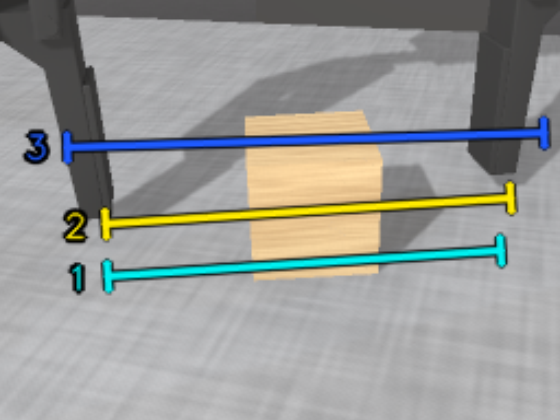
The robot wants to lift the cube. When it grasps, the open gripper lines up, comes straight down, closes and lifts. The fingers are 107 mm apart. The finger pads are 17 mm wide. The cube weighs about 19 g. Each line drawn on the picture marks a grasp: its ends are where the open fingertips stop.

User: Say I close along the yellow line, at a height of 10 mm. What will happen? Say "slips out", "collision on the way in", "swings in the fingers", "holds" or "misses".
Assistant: holds
